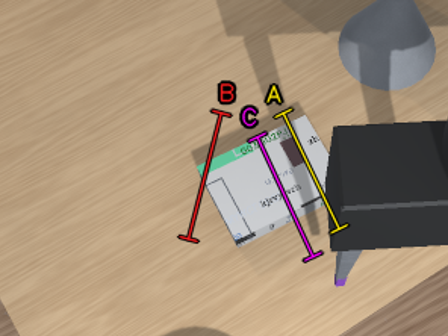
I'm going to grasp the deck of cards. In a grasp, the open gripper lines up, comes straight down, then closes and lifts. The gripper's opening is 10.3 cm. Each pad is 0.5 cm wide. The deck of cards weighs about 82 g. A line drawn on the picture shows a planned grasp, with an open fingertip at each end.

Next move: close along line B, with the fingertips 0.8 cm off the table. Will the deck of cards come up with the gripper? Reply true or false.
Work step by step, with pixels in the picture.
Open fingertips: [188, 239] and [221, 113]
Way in: clear.
The fingers overlap it by 1.0 cm from their tips.
They only catch its edge, so the first finger pushes it aside.
Answer: false
